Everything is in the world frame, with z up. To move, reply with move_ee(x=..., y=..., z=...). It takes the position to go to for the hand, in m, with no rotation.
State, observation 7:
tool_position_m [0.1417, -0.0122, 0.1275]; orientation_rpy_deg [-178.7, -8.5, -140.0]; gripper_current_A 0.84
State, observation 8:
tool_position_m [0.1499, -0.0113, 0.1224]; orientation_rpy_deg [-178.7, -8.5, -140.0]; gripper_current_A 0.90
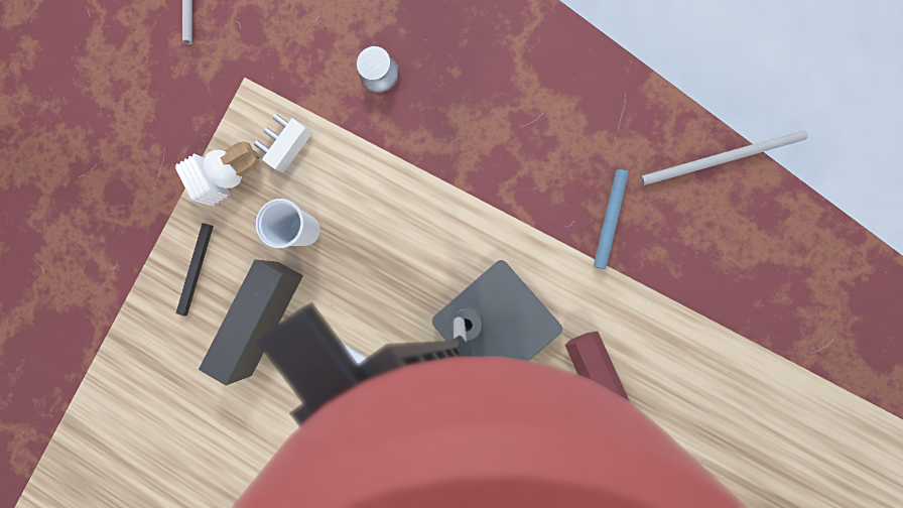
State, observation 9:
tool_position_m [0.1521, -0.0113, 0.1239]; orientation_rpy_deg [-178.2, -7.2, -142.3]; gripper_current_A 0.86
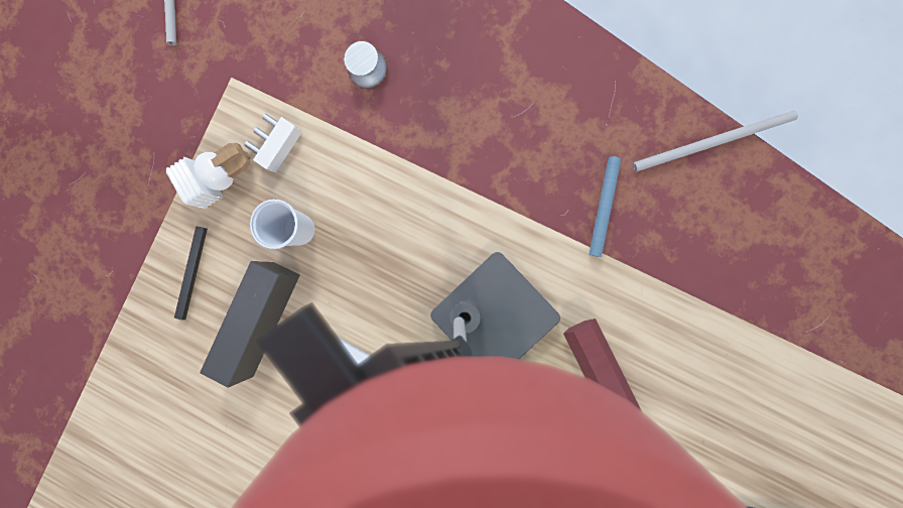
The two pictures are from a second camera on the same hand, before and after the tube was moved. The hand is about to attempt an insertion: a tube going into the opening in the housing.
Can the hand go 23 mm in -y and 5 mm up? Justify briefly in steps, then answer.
Now at [0.1521, -0.0113, 0.1239]
Move by [0.0000, -0.0230, 0.0050]
x: 0.1521 + 0.0000 = 0.1521
y: -0.0113 - 0.0230 = -0.0343
z: 0.1239 + 0.0050 = 0.1289
Answer: move_ee(x=0.1521, y=-0.0343, z=0.1289)

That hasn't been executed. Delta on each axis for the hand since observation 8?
[0.0022, 0.0000, 0.0015]

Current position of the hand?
[0.1521, -0.0113, 0.1239]
